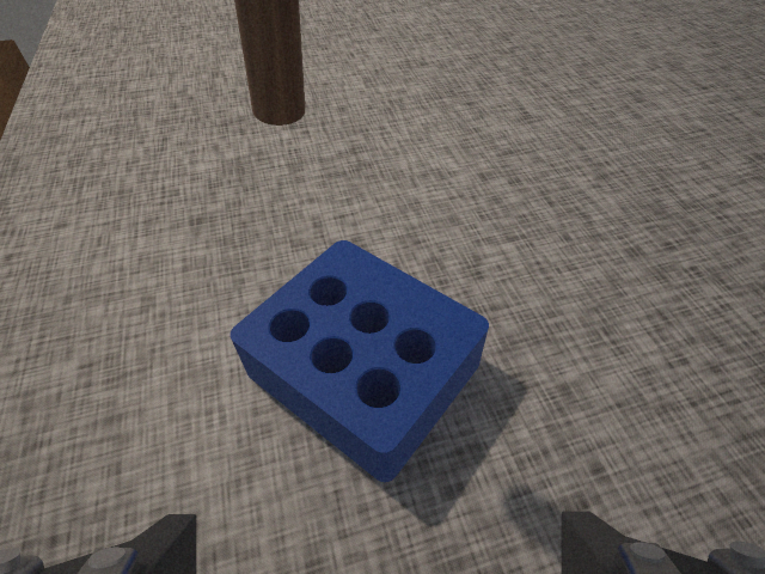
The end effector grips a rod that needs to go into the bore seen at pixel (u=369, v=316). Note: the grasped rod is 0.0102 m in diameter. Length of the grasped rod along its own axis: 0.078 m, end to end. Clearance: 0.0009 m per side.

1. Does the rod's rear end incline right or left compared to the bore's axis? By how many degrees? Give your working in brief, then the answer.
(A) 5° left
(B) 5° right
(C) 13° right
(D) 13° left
Tip at (279, 109)
10 mm back along its center line: (273, 59)
If it were straight, that would be at (268, 57)
The difference has a component of 4.6 px right
At about 5.69 px/mm, that's 4.6 / 5.69 = 0.8 mm
Its rear end leans asin(0.8 / 10) = 5° that way, so its tip points left
Answer: B
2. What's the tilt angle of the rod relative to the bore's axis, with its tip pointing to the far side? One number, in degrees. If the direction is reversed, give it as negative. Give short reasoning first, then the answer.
If it were straight, the rod would be seen about 62° from end-on
It's seen about 56° from end-on
Its rear end leans 62 - 56 = 6° to the near side, so its tip points to the far side
Answer: 6
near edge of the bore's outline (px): (372, 332)
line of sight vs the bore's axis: 37°
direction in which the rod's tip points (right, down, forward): [-0.09, 0.58, 0.81]
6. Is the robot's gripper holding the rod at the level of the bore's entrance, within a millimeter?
no
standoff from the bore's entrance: 68.6 mm
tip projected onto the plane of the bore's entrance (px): (320, 320)
